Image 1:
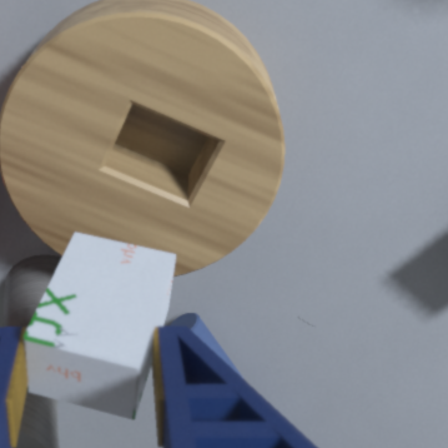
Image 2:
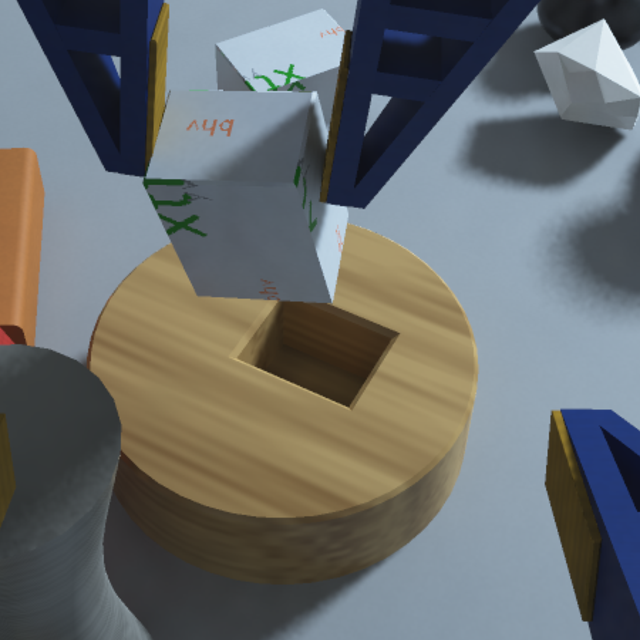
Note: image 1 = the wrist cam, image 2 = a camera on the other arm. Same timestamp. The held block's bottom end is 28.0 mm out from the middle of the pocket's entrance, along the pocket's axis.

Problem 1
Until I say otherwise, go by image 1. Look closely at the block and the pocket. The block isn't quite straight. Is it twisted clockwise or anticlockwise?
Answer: anticlockwise
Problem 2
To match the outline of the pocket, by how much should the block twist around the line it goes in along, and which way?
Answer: Clockwise, 18°.
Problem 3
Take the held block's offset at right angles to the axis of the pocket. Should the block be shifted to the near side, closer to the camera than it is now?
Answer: Yes
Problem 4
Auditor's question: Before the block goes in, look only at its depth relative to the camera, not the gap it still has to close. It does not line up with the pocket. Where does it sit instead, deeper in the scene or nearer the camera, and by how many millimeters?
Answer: Deeper in the scene, 9.2 mm
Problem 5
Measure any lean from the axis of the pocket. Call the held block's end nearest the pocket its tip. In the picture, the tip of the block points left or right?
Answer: right
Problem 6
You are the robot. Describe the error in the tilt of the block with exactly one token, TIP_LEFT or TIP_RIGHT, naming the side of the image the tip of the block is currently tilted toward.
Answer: TIP_RIGHT
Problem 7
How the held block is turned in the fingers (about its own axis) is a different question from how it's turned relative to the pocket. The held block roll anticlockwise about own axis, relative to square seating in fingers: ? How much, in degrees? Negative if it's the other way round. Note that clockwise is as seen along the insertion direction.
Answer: -3
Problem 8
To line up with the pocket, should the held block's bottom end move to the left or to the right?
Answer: Right
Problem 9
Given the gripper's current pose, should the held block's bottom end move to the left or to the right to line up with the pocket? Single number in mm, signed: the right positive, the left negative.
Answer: 3.7
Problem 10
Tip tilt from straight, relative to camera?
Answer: 11° toward the camera.
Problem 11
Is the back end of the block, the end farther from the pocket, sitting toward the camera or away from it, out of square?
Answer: Away from it
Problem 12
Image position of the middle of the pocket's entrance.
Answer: [160, 155]
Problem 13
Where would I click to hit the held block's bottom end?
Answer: [123, 270]
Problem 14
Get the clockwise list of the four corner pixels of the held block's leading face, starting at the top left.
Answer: [75, 230], [176, 252], [168, 307], [75, 285]
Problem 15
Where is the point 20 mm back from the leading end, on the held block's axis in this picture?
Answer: [88, 359]
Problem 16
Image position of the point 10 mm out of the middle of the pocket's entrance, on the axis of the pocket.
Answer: [157, 178]
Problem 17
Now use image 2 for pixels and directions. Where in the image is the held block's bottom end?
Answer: [274, 256]
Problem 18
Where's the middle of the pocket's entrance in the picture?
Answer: [314, 344]
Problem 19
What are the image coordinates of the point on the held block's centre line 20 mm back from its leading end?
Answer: [238, 158]
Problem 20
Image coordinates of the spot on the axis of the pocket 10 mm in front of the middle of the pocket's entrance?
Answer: [315, 300]
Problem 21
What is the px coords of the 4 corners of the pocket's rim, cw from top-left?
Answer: [283, 290], [392, 335], [348, 404], [236, 355]
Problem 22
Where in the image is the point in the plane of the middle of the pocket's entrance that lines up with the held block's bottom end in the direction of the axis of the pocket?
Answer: [276, 390]
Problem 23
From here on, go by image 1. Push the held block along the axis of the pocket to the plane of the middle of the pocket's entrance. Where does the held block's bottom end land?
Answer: [136, 194]
